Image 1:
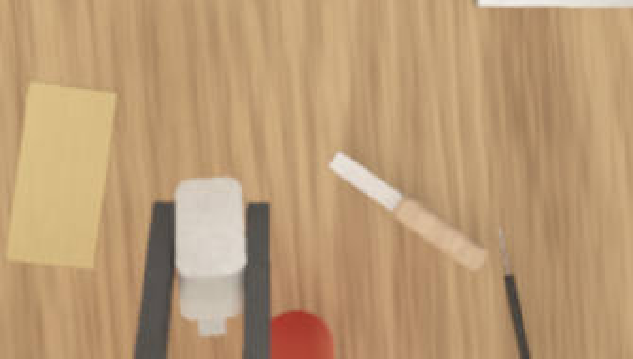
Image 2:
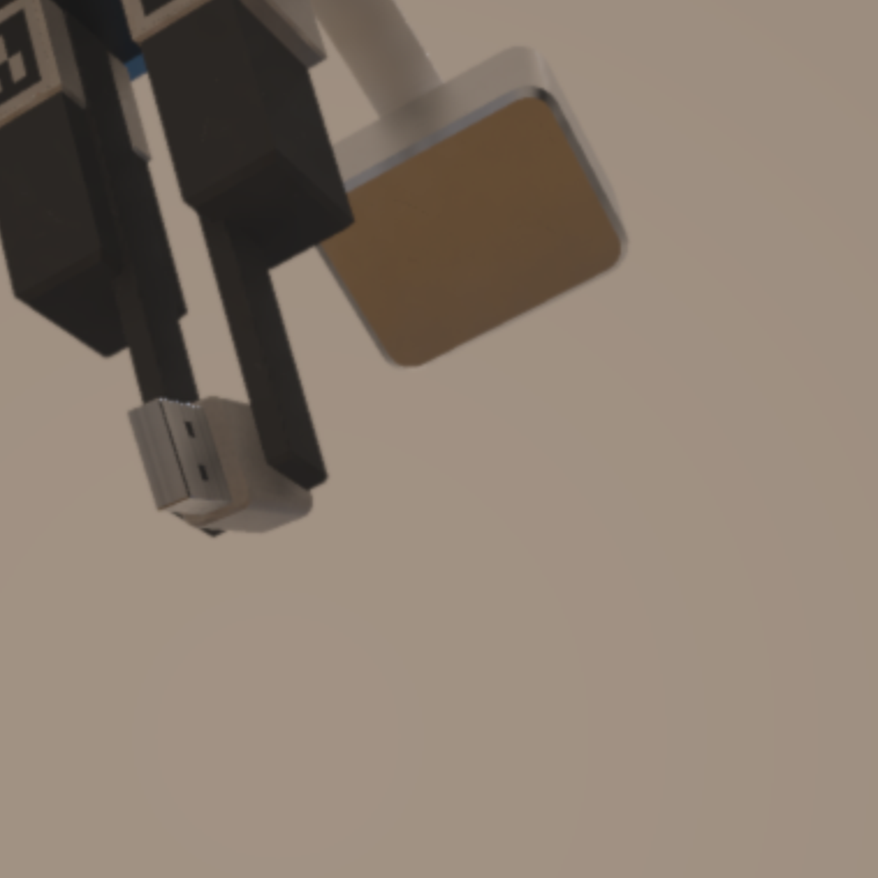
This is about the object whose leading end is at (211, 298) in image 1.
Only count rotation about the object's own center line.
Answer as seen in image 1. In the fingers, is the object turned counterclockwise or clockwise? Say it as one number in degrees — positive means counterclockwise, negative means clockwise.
5
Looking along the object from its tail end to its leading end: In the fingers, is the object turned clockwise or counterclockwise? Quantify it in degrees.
counterclockwise, 5°
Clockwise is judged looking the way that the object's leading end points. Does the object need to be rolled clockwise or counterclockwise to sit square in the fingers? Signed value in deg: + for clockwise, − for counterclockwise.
5
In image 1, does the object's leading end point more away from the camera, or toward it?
away
